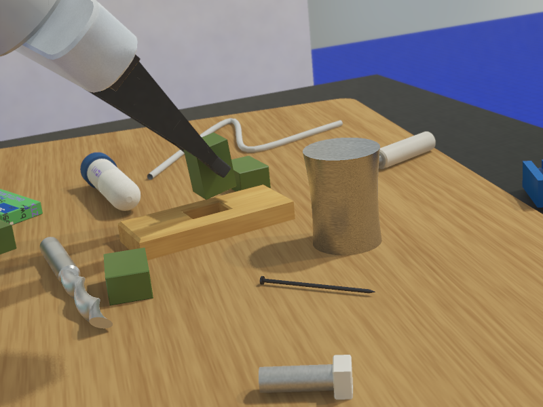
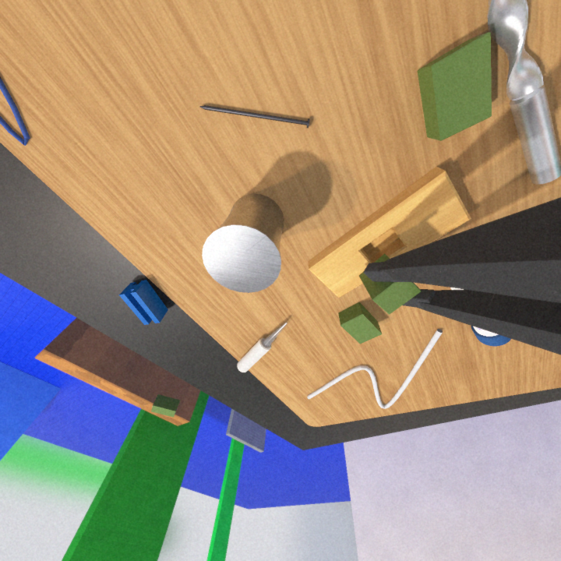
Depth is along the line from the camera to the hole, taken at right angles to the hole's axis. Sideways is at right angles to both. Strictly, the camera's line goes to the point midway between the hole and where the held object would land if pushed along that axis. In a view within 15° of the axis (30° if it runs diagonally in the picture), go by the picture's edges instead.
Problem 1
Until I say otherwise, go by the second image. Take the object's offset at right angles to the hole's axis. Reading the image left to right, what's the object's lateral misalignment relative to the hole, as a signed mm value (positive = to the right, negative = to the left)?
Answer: -8.9 mm

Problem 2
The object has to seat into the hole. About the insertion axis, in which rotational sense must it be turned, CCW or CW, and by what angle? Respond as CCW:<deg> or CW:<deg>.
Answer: CW:5

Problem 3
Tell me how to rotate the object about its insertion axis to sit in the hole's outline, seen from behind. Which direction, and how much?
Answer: Clockwise, 5 degrees

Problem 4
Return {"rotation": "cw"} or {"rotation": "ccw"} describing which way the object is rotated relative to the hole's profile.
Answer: {"rotation": "ccw"}

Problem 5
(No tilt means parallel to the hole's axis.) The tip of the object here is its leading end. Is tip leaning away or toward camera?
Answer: away

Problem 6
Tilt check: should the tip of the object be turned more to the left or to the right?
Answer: right

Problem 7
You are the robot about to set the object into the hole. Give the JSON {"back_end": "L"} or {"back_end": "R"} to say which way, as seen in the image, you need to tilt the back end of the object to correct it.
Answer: {"back_end": "L"}

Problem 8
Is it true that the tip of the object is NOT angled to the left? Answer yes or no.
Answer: no

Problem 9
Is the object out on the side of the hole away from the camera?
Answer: Yes

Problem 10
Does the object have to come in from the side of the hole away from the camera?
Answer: Yes

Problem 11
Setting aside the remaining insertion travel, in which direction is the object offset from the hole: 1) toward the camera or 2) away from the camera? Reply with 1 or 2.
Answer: 2
